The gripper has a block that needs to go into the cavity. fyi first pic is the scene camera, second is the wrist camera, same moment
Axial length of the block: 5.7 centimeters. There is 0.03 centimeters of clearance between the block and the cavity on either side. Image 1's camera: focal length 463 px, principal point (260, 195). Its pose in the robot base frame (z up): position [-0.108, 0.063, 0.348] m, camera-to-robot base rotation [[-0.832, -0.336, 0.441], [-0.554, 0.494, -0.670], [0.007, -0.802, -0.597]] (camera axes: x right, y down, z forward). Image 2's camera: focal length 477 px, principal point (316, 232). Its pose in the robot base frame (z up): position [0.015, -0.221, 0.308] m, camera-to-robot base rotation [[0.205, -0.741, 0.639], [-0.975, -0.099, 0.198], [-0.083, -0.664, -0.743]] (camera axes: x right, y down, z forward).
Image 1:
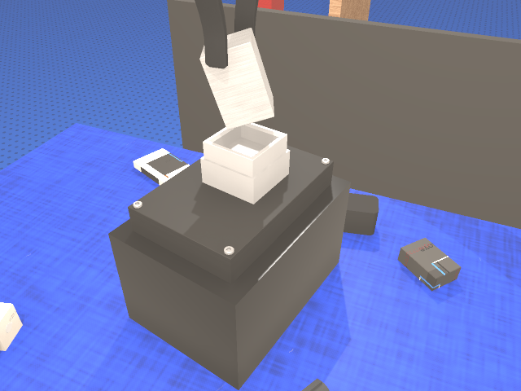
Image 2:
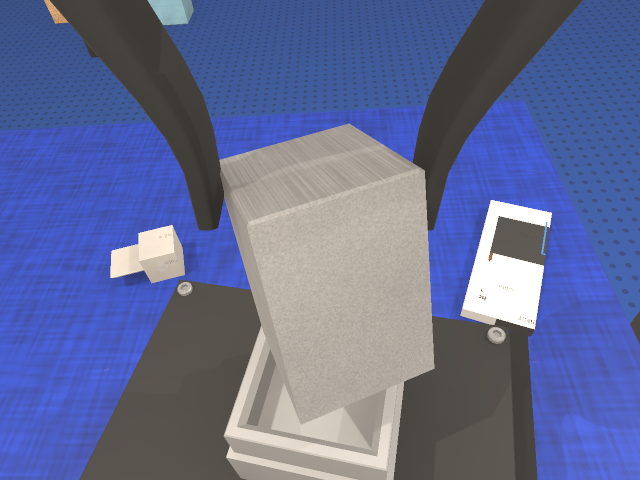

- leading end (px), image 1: (251, 113)
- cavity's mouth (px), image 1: (245, 137)
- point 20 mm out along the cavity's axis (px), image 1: (245, 114)
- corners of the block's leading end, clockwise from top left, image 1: (230, 110), (272, 97), (273, 117), (228, 129)
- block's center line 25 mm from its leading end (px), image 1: (240, 83)
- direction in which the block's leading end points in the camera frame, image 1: [0.30, 0.79, 0.54]
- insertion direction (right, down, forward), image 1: [-0.01, 0.80, 0.60]
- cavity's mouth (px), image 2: (320, 373)
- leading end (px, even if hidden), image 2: (341, 350)
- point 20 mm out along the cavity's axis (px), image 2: (315, 342)
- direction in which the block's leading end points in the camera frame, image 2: [0.16, 0.85, 0.51]
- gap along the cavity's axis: 18 mm
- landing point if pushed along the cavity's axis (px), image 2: (344, 377)
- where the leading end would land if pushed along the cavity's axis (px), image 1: (251, 133)

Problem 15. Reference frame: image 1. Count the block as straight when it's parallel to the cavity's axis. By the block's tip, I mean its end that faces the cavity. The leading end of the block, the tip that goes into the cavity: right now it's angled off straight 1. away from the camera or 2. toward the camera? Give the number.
2

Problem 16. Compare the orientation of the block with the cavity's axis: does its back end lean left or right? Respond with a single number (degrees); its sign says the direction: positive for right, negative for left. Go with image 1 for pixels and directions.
-18

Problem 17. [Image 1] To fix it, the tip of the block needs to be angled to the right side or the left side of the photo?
It needs to be angled to the left side.

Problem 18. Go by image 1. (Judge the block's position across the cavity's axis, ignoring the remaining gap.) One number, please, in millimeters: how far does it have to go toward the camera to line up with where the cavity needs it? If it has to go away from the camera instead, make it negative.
+6 mm

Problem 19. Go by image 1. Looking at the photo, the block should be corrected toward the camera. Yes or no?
Yes

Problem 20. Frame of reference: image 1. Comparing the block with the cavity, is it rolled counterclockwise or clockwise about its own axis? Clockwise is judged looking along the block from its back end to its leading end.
counterclockwise

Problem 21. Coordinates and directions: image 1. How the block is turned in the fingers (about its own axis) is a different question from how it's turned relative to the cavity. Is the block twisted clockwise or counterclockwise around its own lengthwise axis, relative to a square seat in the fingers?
counterclockwise

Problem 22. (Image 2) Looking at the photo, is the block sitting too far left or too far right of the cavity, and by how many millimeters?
Too far right, 7 mm
